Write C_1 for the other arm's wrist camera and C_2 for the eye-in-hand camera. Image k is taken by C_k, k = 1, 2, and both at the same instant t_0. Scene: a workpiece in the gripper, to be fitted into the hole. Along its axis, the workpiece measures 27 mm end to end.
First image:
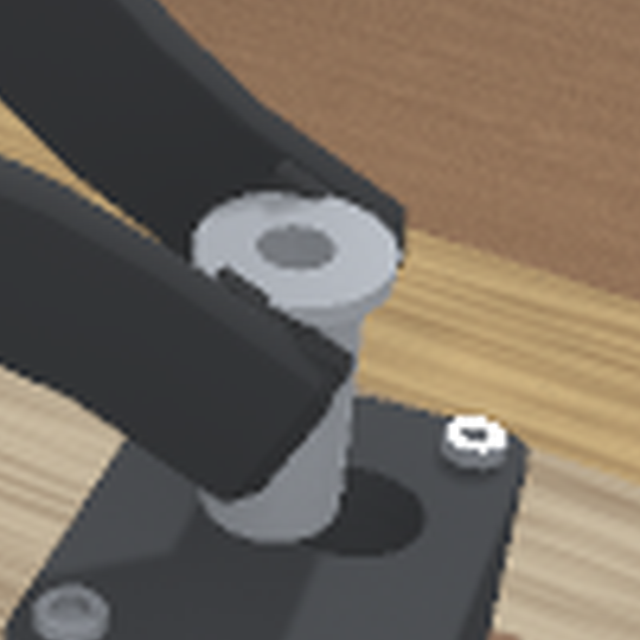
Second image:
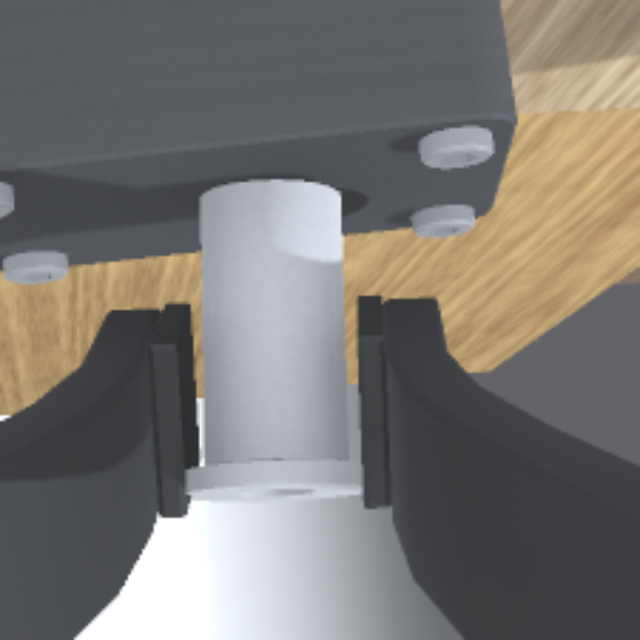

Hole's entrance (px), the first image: (348, 510)
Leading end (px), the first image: (270, 496)
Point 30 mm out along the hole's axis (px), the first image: (393, 224)
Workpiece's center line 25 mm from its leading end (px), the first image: (293, 271)
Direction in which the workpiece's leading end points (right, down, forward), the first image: [-0.03, 0.66, 0.75]
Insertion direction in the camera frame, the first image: [-0.06, 0.72, 0.70]
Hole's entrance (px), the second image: (293, 208)
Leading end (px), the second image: (270, 198)
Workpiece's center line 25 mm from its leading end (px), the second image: (277, 465)
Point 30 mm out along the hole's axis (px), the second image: (326, 515)
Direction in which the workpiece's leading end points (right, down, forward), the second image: [-0.05, -0.97, 0.25]
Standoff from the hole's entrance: 1 mm
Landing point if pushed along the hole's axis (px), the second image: (270, 191)
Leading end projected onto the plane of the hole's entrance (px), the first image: (269, 502)
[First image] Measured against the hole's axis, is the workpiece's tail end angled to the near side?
Yes
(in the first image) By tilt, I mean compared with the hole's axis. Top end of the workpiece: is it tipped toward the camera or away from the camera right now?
toward
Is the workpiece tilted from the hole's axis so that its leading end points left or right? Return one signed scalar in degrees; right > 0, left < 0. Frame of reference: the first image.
1
